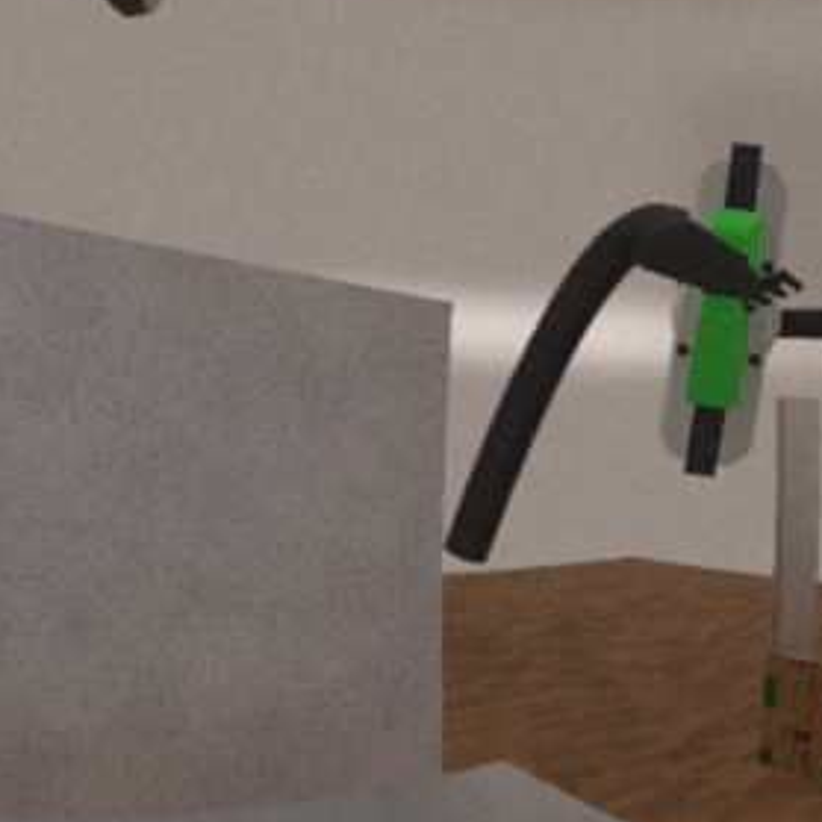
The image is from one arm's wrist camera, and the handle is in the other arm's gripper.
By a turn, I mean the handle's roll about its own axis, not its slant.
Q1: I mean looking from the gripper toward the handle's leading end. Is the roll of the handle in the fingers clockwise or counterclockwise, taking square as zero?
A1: clockwise

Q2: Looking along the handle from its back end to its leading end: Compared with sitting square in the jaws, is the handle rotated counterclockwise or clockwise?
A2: clockwise
